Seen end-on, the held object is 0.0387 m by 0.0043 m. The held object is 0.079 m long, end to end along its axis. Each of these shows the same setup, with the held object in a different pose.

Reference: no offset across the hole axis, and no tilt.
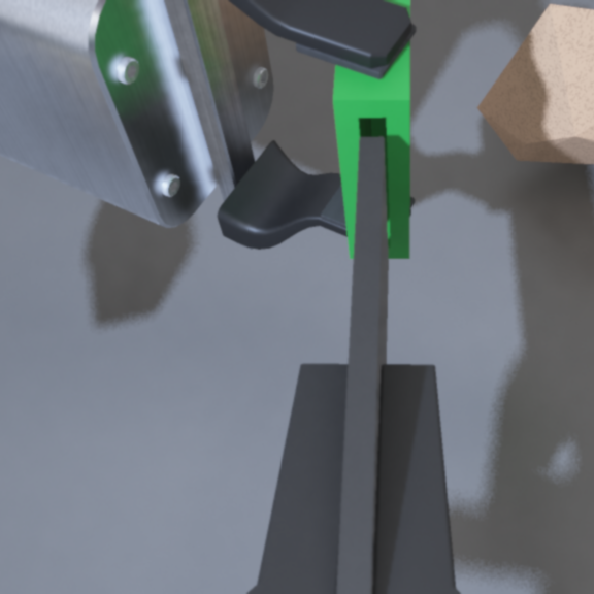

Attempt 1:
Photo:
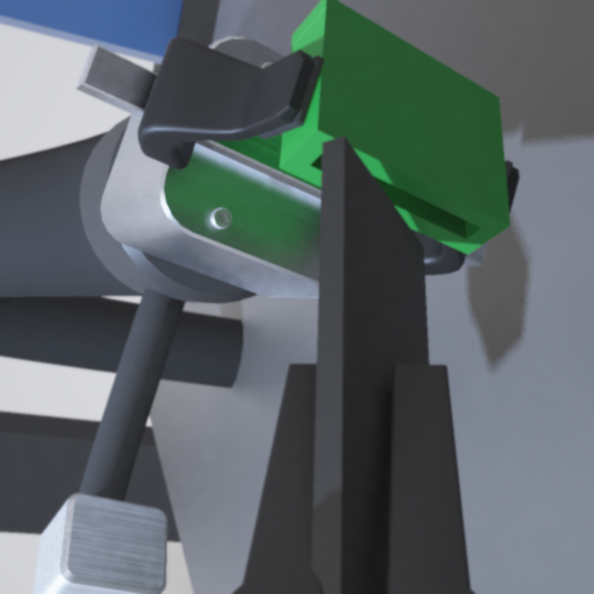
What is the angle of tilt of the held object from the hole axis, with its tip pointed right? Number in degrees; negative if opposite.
-2

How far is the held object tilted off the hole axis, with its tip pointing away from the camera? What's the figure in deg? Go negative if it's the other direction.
-2

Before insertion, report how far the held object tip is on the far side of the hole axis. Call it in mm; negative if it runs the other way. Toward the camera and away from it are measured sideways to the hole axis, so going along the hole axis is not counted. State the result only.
-5
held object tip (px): (377, 198)
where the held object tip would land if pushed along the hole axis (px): (378, 181)
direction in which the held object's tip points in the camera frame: [-0.01, -0.87, 0.50]
